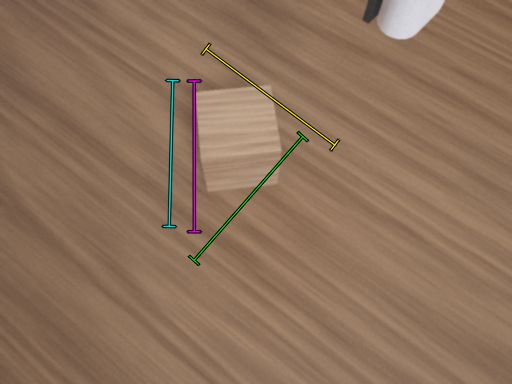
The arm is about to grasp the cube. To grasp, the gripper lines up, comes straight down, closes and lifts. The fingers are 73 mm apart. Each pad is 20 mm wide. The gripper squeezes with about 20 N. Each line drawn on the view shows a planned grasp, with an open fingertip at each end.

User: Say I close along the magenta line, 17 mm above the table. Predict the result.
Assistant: It's held firmly, and lifts cleanly.
